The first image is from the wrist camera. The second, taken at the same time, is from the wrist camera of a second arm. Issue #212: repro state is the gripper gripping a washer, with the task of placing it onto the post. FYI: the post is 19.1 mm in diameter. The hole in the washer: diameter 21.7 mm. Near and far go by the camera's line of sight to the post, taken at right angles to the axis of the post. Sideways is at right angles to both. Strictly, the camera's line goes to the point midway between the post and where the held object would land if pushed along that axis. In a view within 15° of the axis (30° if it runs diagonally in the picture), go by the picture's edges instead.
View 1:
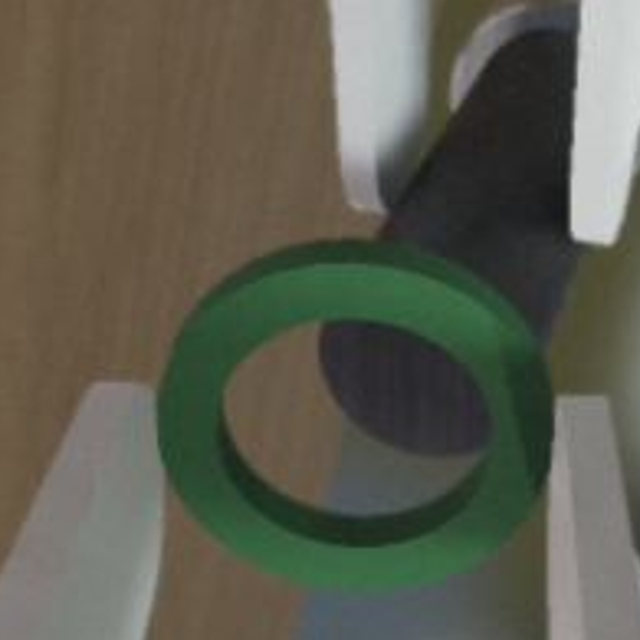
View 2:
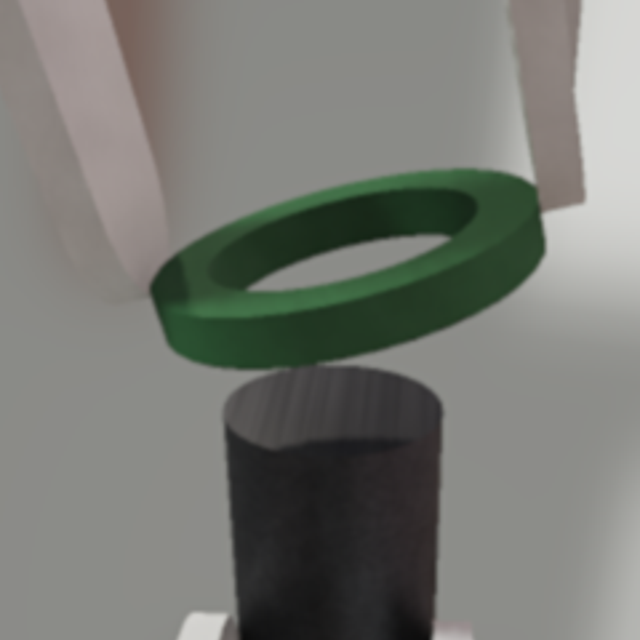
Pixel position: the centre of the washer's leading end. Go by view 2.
(354, 286)

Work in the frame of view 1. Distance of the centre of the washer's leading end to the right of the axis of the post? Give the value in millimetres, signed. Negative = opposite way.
-3.1

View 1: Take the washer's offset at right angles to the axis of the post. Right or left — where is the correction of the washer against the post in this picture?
Right

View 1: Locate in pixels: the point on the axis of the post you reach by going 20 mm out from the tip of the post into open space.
(352, 505)

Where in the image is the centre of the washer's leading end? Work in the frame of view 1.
(358, 408)

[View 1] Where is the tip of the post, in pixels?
(422, 366)

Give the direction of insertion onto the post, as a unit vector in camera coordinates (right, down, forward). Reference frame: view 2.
[-0.02, 0.83, 0.55]

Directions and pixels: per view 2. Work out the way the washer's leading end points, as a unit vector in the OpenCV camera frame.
[0.22, 0.81, 0.54]

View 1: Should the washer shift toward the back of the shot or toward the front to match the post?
Toward the back

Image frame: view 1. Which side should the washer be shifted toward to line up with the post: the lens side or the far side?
the far side

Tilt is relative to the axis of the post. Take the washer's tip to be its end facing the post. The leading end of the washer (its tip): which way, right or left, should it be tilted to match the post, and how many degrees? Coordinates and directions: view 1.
Right, 12.4°

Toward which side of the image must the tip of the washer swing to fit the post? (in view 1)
Right

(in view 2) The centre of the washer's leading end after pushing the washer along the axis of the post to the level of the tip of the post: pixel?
(354, 423)

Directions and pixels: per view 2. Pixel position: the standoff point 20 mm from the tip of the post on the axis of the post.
(329, 170)

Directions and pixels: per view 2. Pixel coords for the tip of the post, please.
(333, 407)

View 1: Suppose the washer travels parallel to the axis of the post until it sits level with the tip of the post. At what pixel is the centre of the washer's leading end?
(400, 332)
